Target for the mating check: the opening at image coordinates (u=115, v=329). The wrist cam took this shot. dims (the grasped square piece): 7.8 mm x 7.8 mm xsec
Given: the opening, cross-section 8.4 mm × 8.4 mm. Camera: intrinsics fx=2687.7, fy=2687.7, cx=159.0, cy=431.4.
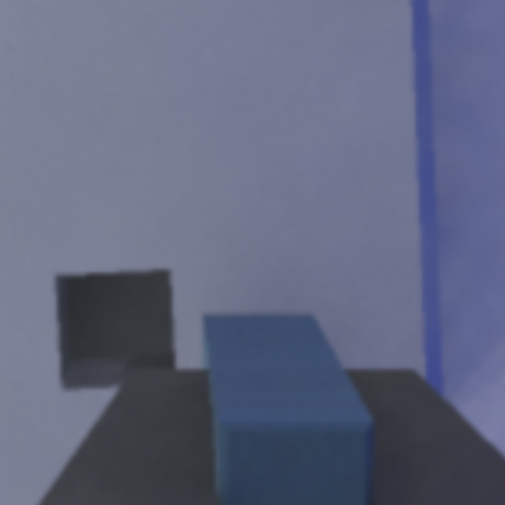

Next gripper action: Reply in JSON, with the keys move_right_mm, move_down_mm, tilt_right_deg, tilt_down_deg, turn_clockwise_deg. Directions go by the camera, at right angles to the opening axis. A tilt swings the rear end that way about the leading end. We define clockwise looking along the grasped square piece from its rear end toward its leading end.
{"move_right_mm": -10.1, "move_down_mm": -2.3, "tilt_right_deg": 0, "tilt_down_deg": 0, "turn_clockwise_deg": -3}
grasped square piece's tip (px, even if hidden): (257, 368)
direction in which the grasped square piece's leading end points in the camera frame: [0.00, -0.15, 0.99]
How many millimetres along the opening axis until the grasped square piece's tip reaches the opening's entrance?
Unclear from nearly end-on: probably 0 to 14 mm. A side view would help.
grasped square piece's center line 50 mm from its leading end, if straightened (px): (292, 485)
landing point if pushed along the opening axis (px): (255, 361)
